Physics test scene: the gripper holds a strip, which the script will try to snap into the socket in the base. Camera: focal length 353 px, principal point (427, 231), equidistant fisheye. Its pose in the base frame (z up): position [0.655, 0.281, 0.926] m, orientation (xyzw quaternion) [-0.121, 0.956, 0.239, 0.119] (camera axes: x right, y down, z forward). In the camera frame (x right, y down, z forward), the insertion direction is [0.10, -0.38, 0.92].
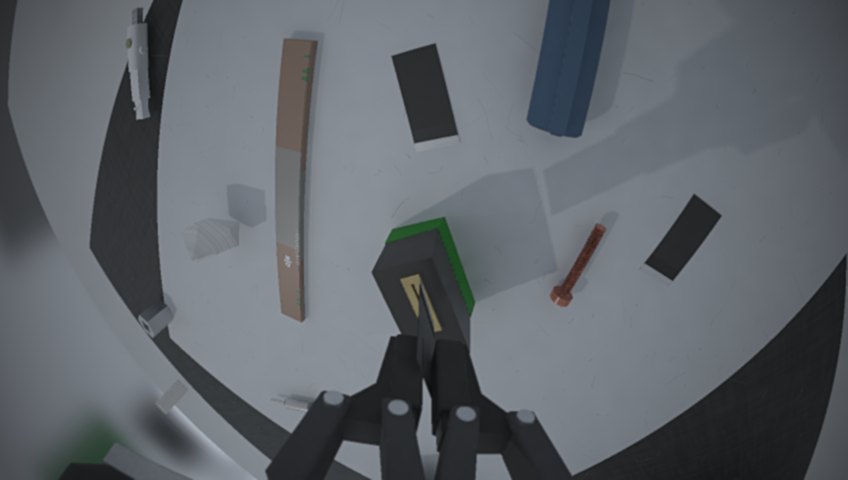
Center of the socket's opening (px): (421, 306)
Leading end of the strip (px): (427, 302)
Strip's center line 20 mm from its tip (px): (427, 332)
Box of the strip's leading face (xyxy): [419, 279, 433, 323]
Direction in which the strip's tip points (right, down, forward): [0.00, -0.34, 0.94]
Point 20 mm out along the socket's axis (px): (415, 337)
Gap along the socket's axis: 5.0 mm
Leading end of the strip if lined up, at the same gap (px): (420, 313)
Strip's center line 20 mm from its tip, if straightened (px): (421, 334)
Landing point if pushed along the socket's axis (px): (428, 295)
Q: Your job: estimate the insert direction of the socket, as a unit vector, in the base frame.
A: [0.17, 0.10, -0.98]
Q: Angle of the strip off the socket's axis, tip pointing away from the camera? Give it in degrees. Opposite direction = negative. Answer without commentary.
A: +3
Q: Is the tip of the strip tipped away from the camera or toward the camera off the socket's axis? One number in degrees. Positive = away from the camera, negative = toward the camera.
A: +3
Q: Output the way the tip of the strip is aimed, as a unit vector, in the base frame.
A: [0.26, 0.16, -0.95]
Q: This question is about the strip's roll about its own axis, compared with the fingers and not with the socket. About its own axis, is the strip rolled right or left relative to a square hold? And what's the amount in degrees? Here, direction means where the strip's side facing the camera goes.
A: 23 degrees left
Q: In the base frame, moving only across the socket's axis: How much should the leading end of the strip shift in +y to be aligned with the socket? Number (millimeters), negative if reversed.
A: +6.0
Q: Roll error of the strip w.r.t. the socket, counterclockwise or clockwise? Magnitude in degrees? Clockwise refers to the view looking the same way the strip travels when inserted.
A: 6 degrees clockwise
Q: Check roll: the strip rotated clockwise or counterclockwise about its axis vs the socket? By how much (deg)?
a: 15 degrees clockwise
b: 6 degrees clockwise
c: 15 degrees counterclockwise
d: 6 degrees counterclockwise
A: b
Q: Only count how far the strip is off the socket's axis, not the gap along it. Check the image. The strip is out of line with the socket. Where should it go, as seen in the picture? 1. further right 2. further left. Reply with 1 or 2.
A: 2
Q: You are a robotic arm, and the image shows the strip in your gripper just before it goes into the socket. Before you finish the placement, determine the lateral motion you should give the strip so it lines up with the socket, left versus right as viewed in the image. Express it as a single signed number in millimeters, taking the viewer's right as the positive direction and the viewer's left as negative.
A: -1.8 mm
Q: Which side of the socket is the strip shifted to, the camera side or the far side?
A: The camera side, 6.0 mm.
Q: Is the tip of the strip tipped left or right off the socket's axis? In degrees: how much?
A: 5 degrees left
